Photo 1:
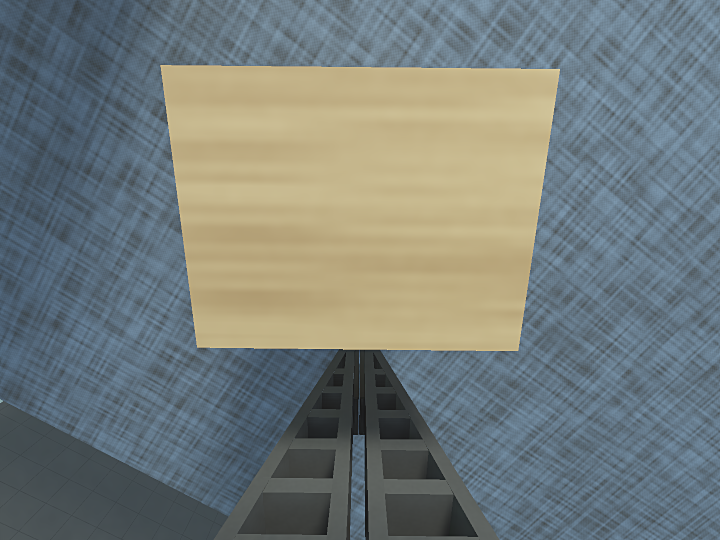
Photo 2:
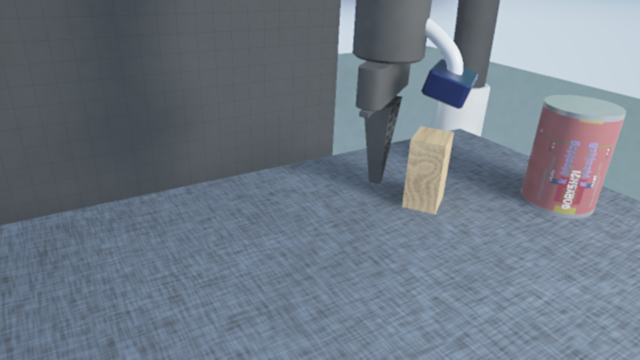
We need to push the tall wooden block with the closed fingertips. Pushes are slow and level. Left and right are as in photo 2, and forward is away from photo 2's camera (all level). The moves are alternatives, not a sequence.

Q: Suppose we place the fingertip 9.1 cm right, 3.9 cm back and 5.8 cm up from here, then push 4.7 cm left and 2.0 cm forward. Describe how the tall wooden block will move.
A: It starts to tip over.

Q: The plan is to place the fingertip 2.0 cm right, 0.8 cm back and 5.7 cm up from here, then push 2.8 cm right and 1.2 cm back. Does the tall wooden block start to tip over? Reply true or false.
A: true

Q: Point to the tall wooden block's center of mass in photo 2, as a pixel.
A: (427, 169)
